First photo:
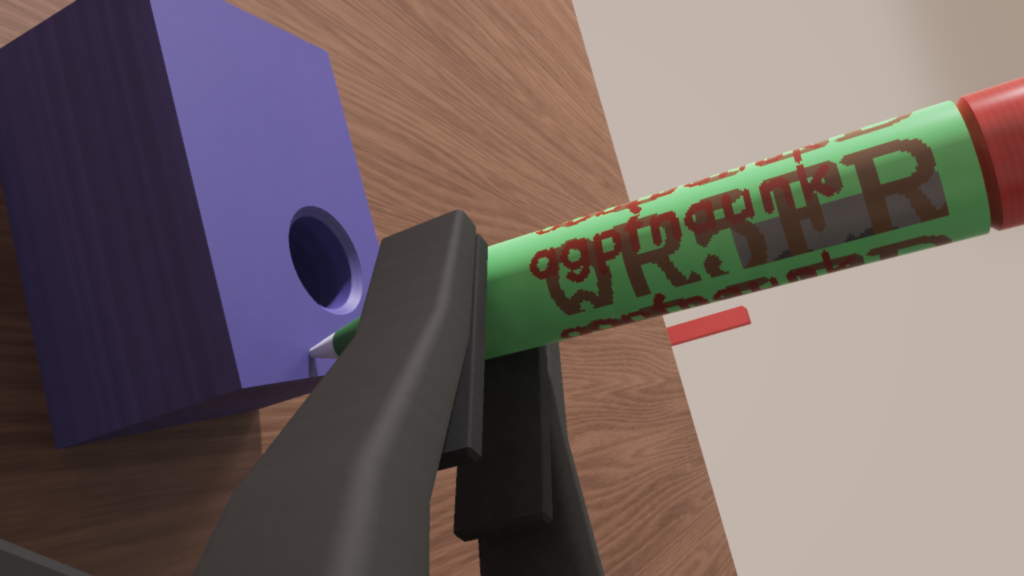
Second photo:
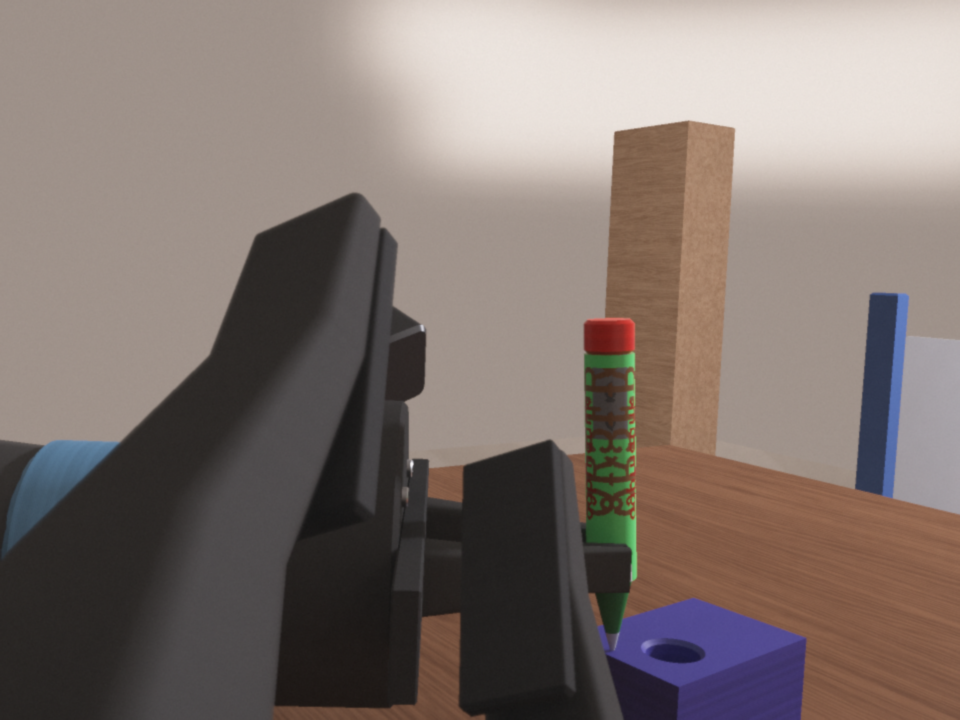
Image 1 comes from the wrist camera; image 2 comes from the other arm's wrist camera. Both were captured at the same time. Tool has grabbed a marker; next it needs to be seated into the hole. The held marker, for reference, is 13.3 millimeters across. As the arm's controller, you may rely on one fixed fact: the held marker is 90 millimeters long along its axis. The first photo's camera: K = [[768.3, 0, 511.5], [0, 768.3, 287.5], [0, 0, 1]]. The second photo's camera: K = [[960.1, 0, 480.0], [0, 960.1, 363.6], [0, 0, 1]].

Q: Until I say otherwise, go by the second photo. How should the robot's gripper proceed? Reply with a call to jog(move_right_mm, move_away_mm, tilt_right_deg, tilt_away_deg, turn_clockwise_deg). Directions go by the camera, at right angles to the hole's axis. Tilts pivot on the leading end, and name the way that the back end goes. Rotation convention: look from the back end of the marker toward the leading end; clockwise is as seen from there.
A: jog(16.3, 4.6, 3, 1, 0)
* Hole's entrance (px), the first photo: (327, 260)
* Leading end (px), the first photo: (312, 353)
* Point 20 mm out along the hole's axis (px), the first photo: (440, 216)
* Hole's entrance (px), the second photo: (673, 650)
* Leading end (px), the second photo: (612, 649)
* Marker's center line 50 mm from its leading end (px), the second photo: (610, 468)
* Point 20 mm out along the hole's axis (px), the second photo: (677, 579)
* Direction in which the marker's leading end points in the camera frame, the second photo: [0.02, 0.99, 0.10]
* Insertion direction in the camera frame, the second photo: [-0.04, 0.99, 0.10]
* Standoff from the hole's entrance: 0 mm
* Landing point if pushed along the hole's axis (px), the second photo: (612, 650)
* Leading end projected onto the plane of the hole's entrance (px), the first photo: (311, 353)
